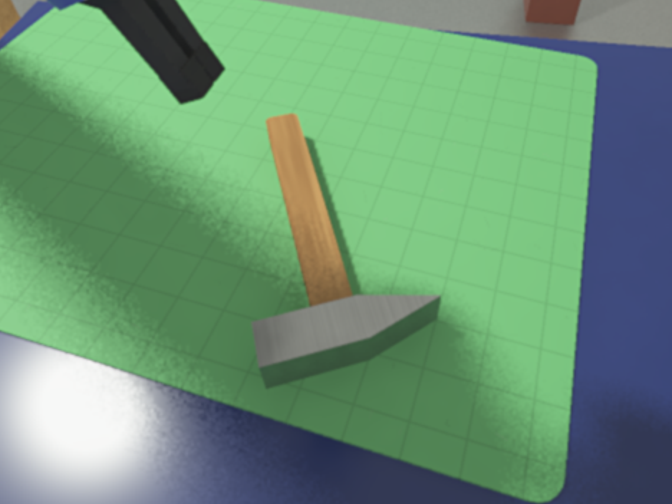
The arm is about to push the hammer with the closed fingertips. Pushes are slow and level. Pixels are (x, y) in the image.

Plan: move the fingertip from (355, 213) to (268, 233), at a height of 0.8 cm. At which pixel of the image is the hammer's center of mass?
(330, 320)

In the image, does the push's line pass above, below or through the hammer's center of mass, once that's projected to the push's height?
Above it

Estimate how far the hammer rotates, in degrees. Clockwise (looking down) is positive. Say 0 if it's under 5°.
-34
